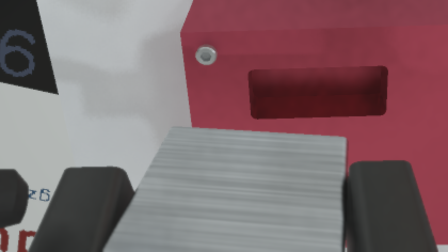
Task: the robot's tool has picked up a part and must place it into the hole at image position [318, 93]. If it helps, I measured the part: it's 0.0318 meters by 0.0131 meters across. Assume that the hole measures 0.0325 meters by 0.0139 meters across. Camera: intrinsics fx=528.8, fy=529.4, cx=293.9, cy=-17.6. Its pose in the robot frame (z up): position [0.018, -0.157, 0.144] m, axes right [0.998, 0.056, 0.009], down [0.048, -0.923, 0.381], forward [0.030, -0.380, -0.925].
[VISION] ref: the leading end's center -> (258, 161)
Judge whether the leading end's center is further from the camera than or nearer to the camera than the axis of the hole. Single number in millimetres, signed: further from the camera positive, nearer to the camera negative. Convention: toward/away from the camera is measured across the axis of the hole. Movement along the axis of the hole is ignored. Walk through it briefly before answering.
Leading end at (258, 161), hole at (318, 93)
Gap along the axis ≈ 30.0 mm
Pushed straight in, it lands at (265, 71)
Its miss has a component of 22.2 px nearer to the camera
Scale that way ≈ 3.66 px/mm
Offset = 22.2 / 3.66 = 6.1 mm
So: -6.1
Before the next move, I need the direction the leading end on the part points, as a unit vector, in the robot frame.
[0.13, -0.03, -0.99]
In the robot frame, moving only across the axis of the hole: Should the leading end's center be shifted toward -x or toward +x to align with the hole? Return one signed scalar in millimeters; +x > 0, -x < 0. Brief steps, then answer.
Move to the right ≈ 12.2 mm, along [1.00, 0.06, 0.00]
Move further from the camera ≈ 6.1 mm, along [0.06, -1.00, 0.00]
x: 12.2 × 1.0 + 6.1 × 0.06 = 12.6 mm
So: 12.6
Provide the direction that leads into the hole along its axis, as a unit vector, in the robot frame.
[0.00, 0.00, -1.00]
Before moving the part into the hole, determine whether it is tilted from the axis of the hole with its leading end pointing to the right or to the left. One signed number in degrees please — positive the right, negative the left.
7
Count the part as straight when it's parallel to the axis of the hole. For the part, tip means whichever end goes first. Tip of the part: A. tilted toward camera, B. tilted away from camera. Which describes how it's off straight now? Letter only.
B
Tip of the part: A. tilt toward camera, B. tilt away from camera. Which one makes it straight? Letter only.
A
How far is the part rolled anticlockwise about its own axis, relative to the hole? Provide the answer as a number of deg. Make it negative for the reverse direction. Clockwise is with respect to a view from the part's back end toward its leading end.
-1
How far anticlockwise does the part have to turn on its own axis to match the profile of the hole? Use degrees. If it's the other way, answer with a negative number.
1
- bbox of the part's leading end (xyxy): [169, 125, 348, 197]
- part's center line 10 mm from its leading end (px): (247, 202)
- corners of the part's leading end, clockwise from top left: (169, 125), (348, 136), (347, 197), (175, 184)
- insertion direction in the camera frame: [-0.01, -0.38, 0.92]
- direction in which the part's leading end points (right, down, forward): [0.12, -0.35, 0.93]
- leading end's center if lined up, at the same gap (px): (326, 187)
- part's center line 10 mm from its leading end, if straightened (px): (255, 204)
